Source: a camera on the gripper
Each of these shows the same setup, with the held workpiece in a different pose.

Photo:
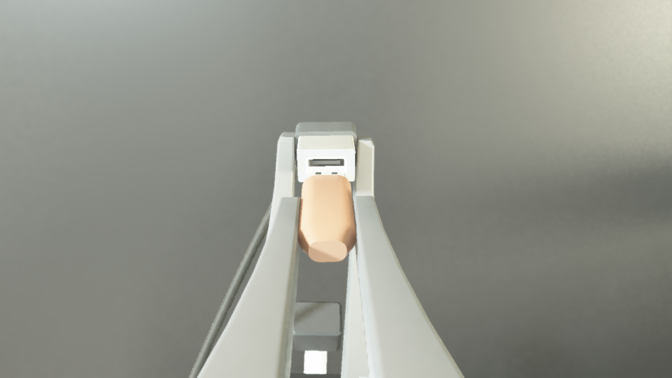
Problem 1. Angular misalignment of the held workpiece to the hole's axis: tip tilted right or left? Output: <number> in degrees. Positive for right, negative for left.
0
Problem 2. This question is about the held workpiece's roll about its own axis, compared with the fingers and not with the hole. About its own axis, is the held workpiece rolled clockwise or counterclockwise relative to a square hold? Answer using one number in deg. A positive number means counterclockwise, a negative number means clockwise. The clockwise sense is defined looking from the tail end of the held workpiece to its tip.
0
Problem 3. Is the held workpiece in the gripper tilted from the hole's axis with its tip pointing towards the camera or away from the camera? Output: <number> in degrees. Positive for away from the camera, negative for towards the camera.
0
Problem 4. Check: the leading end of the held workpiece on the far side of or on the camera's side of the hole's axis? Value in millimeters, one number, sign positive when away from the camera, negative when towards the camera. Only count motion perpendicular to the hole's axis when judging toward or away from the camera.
0
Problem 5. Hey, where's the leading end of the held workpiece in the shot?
(326, 172)
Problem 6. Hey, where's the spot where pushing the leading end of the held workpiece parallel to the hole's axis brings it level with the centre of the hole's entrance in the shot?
(326, 165)
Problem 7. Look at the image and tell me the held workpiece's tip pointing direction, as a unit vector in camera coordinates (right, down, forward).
[-0.02, -0.45, 0.89]
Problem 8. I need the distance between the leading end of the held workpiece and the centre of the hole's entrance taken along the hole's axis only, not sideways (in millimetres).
5

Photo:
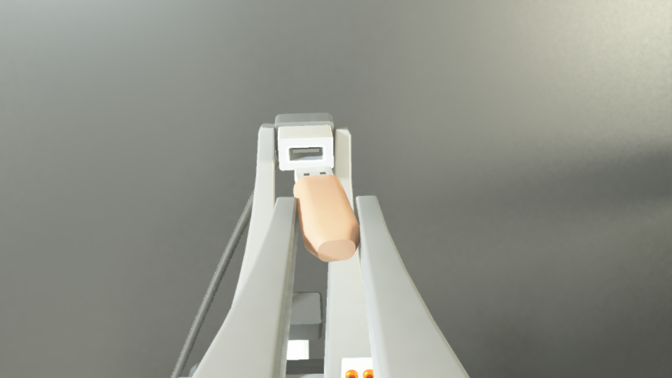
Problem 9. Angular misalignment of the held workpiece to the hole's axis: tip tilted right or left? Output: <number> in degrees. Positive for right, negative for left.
-5
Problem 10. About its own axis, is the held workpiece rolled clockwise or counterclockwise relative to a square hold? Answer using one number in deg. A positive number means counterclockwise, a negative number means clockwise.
0
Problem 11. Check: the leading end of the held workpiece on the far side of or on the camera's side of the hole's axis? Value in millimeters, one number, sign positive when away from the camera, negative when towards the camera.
1
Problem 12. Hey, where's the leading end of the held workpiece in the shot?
(312, 172)
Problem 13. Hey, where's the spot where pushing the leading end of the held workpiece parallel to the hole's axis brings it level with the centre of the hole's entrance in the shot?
(310, 155)
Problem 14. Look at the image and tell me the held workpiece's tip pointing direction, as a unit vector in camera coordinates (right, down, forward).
[-0.17, -0.44, 0.88]
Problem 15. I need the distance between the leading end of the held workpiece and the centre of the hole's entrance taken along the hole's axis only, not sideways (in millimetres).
15

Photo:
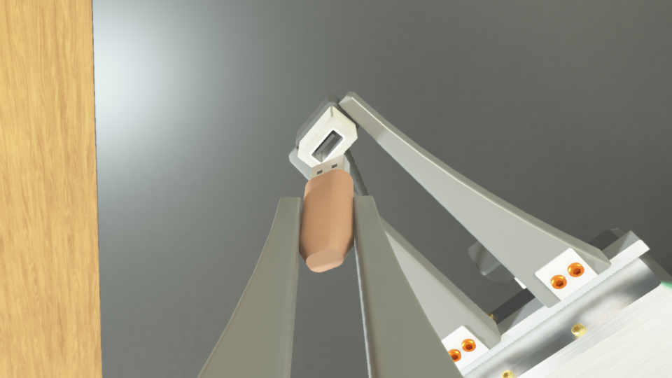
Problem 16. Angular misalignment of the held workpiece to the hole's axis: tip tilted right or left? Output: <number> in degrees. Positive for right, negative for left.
2
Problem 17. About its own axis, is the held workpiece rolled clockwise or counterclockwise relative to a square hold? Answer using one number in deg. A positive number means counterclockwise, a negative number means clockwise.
26
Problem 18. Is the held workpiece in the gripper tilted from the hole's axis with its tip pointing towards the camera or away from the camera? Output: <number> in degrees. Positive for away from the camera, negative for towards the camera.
-7
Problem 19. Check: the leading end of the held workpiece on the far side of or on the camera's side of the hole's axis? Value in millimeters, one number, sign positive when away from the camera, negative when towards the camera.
1
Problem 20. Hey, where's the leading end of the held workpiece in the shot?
(330, 165)
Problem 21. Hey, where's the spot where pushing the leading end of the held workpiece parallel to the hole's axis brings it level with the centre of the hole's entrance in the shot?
(330, 149)
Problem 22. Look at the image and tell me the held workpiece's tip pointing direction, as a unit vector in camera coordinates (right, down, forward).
[0.02, -0.55, 0.83]
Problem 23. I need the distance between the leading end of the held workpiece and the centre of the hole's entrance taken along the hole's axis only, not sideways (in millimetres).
14

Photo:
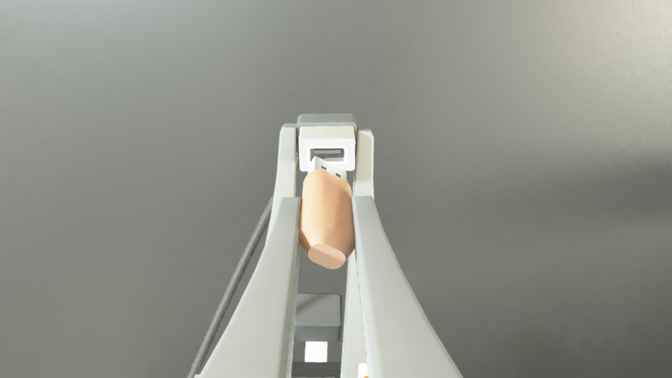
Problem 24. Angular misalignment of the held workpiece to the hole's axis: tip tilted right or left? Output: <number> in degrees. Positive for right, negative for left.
1
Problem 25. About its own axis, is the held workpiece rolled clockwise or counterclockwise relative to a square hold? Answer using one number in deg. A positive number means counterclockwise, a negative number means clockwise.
-30
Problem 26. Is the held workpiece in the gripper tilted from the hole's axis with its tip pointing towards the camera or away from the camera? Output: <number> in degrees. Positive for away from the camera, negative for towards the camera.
-3
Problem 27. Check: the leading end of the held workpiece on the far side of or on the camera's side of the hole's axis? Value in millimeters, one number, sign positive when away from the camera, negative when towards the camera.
0
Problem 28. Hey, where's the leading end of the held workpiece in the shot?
(327, 168)
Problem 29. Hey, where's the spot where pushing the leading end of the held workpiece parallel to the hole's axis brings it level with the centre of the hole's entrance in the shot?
(327, 154)
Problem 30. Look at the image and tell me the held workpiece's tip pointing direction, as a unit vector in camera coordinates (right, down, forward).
[-0.01, -0.51, 0.86]
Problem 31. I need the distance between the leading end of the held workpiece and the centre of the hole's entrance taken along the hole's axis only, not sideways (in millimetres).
12

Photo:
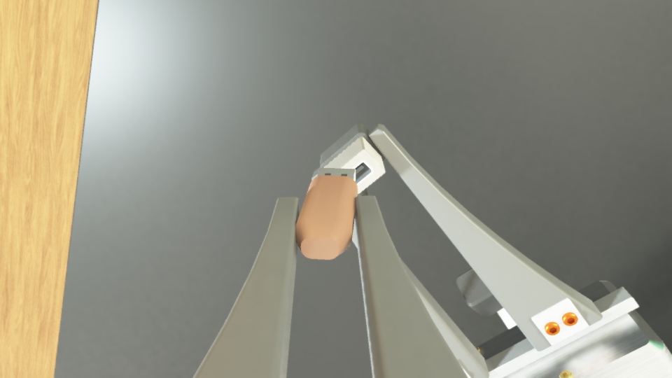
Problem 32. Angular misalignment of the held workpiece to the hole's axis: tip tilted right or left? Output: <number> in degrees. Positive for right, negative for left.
7
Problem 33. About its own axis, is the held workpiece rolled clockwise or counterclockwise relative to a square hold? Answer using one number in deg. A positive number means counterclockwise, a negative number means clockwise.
0
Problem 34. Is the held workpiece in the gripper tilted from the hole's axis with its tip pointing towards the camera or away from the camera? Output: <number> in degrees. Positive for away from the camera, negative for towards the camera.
3
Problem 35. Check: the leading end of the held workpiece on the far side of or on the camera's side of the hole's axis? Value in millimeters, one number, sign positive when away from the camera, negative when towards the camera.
-7
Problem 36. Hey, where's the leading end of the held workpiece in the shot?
(337, 174)
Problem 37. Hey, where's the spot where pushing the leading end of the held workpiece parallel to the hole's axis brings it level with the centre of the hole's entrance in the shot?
(336, 160)
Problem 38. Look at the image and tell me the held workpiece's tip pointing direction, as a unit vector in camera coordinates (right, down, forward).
[0.10, -0.42, 0.90]
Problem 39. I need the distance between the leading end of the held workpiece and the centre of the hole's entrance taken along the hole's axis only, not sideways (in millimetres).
11

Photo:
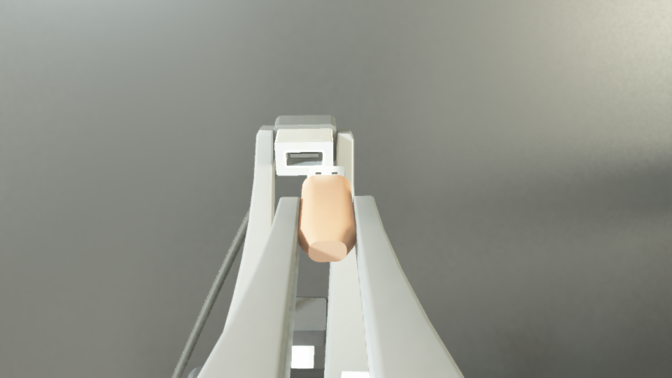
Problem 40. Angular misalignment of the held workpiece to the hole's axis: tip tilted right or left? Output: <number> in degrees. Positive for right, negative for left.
0
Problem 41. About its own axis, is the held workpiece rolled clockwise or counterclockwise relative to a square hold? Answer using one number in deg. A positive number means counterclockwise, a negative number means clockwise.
0
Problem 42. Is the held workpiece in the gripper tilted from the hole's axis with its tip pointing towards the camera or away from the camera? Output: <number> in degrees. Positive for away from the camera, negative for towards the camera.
0
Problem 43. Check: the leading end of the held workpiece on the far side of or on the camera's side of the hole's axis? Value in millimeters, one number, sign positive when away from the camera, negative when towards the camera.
2
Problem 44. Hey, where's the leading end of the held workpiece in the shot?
(326, 172)
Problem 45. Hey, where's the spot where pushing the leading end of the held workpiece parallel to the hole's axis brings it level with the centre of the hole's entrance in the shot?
(326, 165)
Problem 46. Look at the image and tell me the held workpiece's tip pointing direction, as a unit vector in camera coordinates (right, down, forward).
[-0.02, -0.45, 0.89]
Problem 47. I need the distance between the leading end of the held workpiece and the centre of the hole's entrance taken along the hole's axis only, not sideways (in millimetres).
6

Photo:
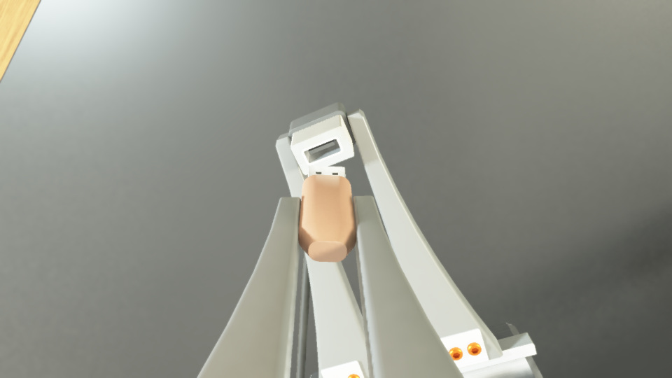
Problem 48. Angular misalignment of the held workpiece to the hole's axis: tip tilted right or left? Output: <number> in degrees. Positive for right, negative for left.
0
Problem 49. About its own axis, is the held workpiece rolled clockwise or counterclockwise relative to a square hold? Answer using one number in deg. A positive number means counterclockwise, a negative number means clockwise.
-4
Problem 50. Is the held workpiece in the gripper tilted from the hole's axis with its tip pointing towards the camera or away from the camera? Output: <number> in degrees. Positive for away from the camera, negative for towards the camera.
0
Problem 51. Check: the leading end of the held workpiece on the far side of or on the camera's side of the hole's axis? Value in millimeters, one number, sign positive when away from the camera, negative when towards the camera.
3
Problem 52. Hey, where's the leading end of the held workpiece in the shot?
(326, 172)
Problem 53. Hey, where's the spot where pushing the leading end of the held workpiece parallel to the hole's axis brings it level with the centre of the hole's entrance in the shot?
(326, 158)
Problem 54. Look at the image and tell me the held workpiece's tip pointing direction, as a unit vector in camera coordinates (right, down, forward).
[-0.02, -0.45, 0.89]
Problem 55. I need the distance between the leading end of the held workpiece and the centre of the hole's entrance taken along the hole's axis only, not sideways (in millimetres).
12
